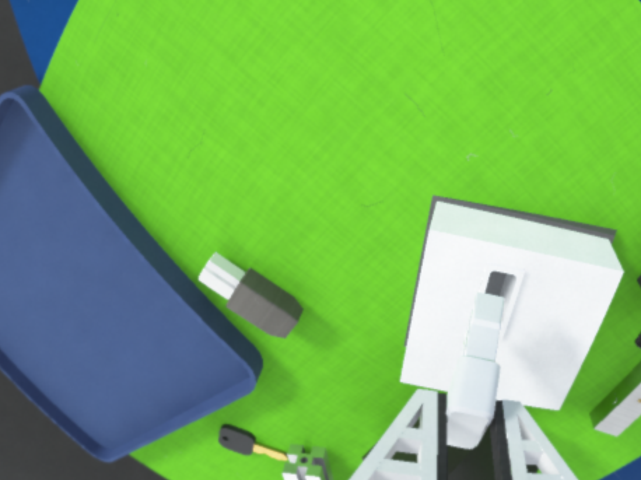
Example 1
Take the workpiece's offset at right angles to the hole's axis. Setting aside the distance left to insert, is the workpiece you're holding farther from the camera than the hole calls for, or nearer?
Nearer

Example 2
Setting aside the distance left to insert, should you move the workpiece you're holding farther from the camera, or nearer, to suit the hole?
Farther

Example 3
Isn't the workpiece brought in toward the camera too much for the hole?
Yes

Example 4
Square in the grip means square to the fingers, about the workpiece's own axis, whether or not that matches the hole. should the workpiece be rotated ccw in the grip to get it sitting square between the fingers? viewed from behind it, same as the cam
no

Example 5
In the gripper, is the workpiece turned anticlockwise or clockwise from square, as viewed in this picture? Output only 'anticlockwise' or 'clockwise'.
anticlockwise

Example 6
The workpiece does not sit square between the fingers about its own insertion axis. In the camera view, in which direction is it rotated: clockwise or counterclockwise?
Counterclockwise

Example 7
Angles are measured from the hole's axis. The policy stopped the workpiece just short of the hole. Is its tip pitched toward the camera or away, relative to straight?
Its tip is pitched toward the camera.

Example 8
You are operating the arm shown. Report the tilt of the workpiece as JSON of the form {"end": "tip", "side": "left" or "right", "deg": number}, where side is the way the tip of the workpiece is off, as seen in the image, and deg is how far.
{"end": "tip", "side": "right", "deg": 7}

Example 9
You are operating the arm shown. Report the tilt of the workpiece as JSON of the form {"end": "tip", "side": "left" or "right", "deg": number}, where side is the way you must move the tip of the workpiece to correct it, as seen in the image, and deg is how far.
{"end": "tip", "side": "left", "deg": 7}

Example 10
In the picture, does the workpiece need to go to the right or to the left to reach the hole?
It needs to go to the right.
